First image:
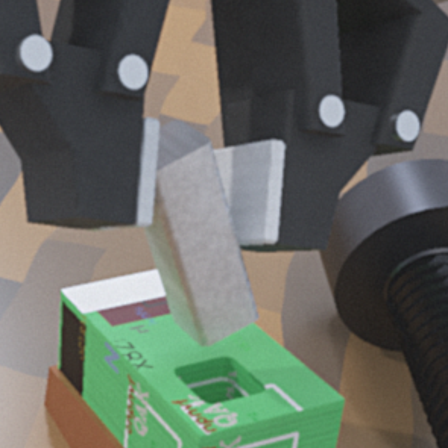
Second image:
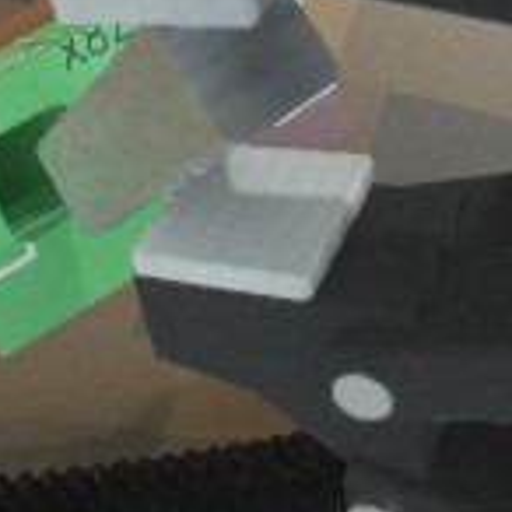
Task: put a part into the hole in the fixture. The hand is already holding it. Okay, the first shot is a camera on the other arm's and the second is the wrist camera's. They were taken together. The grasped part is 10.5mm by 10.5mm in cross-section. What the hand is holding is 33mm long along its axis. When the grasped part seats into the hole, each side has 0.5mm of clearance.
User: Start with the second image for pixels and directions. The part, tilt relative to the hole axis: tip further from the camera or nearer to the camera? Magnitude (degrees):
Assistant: 11.3 degrees further

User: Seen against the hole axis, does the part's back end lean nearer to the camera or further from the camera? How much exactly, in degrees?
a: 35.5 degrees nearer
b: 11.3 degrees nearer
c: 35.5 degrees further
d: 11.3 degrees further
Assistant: b

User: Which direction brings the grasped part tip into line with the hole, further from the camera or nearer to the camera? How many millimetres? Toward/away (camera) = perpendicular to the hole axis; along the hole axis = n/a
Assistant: 2.1 mm nearer

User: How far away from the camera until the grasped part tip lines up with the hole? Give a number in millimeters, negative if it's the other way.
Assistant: -2.1

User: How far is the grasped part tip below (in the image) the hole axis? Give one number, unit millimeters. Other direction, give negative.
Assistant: -1.9

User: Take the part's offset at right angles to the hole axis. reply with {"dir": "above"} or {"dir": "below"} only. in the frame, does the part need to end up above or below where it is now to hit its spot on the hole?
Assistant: {"dir": "below"}

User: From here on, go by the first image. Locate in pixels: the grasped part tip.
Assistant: [215, 318]

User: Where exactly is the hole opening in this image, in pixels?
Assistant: [219, 379]

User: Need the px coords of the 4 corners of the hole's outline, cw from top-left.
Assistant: [169, 368], [230, 354], [270, 390], [207, 406]

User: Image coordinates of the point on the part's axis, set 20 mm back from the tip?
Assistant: [185, 217]

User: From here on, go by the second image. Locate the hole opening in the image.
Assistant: [42, 173]

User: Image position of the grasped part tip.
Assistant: [106, 167]

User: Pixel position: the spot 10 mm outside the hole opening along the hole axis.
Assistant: [81, 182]

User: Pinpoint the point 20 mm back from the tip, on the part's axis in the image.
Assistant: [181, 103]

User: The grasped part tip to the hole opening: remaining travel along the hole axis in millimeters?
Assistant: 10.1 mm

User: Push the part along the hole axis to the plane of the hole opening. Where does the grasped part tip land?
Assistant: [65, 159]

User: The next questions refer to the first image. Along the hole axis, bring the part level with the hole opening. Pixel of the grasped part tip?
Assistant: [209, 370]
